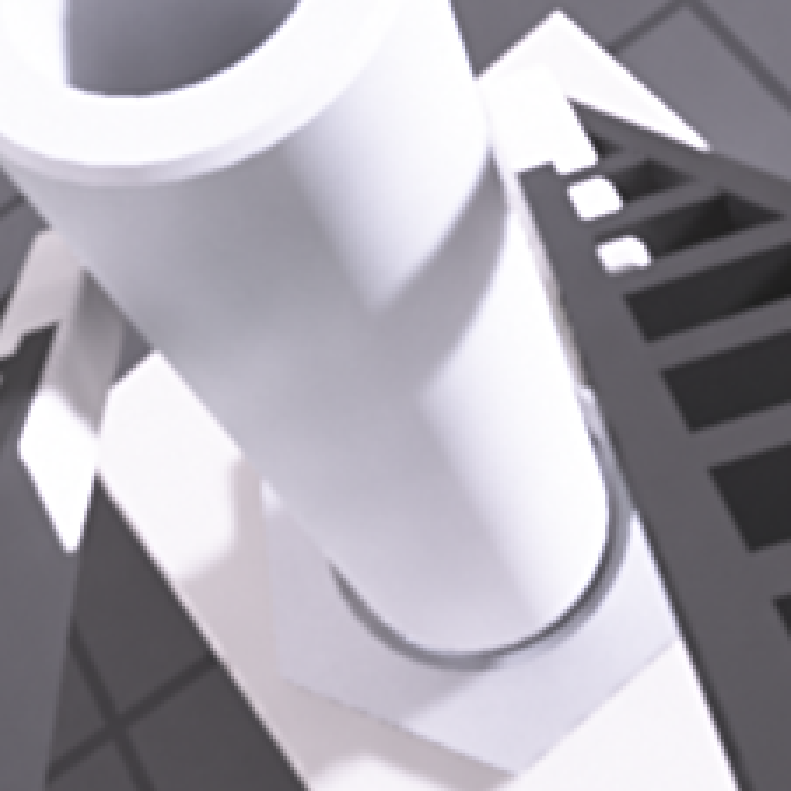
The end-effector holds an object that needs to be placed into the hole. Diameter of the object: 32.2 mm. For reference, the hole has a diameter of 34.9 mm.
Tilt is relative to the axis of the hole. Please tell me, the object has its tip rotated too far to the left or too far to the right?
Too far to the left.
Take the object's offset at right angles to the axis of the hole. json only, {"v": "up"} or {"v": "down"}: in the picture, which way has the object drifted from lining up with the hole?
{"v": "down"}
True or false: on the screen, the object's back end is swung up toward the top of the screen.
True
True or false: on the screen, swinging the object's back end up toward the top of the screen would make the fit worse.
True
